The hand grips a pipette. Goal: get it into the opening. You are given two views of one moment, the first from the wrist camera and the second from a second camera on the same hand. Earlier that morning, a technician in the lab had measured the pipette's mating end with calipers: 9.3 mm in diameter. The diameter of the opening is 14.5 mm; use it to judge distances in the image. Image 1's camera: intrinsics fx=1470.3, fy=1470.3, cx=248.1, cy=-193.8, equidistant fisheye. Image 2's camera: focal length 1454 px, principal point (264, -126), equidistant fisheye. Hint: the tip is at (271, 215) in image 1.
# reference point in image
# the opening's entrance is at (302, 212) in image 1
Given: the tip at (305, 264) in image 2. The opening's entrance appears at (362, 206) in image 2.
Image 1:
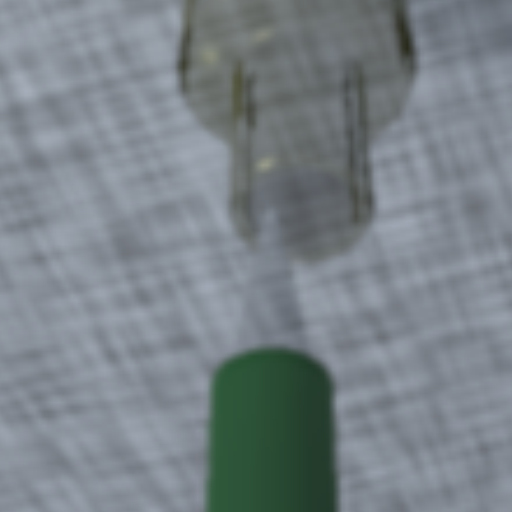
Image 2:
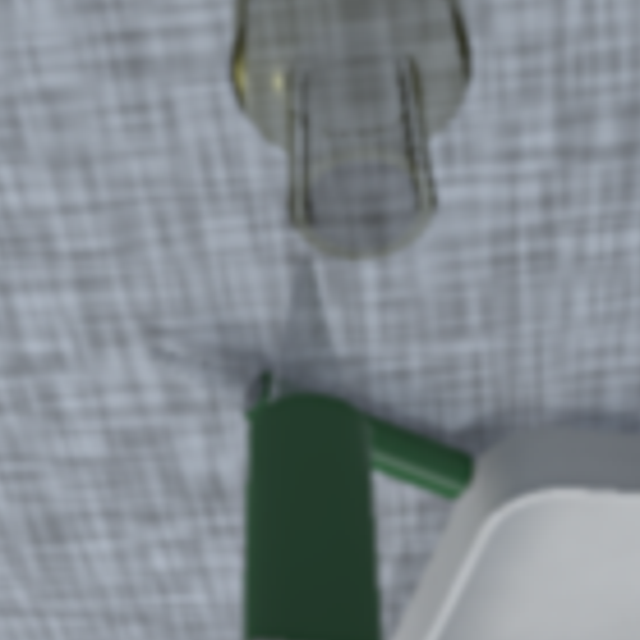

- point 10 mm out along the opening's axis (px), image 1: (303, 264)
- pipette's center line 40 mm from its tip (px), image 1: (272, 471)
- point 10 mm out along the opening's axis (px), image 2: (366, 256)
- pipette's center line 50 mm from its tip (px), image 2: (311, 593)
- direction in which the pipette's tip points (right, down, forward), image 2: [0.01, -0.42, 0.91]
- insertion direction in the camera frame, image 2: [0.01, -0.42, 0.91]
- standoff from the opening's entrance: 8 mm
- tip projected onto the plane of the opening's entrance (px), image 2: (304, 222)
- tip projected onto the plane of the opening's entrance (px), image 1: (271, 172)
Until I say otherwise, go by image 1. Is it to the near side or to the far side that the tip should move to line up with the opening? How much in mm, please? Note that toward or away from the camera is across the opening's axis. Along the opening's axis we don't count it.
far side, 7 mm
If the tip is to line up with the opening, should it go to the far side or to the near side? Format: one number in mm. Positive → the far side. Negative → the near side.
7
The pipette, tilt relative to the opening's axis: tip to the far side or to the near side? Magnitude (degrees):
0 deg
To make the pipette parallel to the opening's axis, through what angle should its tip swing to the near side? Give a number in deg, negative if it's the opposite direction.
0
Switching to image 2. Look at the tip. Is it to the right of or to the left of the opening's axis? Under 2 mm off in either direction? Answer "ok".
left
